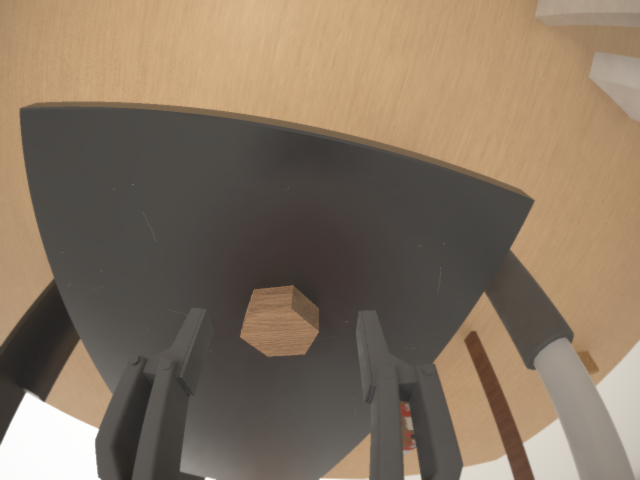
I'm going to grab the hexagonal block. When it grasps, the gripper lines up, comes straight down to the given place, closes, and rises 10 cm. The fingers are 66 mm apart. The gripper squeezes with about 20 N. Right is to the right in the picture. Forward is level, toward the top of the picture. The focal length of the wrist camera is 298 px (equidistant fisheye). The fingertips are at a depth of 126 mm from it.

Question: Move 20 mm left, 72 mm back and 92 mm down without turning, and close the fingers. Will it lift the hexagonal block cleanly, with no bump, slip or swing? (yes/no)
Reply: no

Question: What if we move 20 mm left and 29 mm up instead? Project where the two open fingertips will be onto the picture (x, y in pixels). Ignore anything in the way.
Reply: (150, 364) and (308, 378)

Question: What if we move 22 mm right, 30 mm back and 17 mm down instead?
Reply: (269, 336) and (388, 334)
